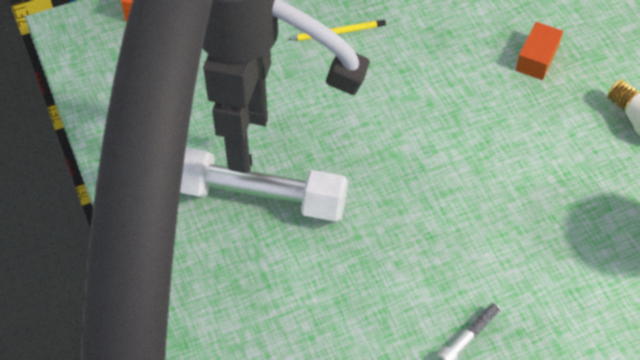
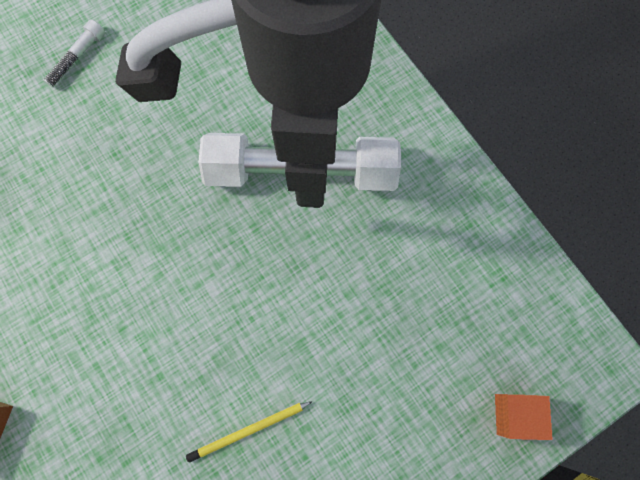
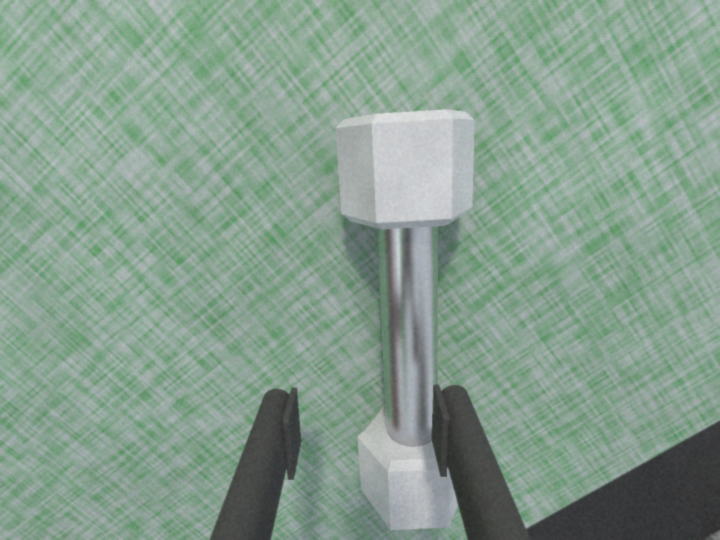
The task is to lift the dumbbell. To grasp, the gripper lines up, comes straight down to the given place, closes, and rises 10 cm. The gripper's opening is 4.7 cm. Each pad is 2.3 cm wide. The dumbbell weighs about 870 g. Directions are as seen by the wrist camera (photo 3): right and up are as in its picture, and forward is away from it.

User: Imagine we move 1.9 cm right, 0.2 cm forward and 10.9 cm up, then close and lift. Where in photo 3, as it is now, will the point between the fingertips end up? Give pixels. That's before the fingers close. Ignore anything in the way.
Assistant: [419, 109]

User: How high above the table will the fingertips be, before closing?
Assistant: 2.6 cm

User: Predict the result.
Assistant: A finger hits the dumbbell on the way in.

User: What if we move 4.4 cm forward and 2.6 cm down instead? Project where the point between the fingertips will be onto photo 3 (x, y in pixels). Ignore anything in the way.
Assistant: [364, 436]

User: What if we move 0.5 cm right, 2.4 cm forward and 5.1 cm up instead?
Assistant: [377, 268]

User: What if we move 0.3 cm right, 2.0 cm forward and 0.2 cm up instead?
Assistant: [371, 391]

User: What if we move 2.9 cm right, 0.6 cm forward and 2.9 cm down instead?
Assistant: [444, 485]
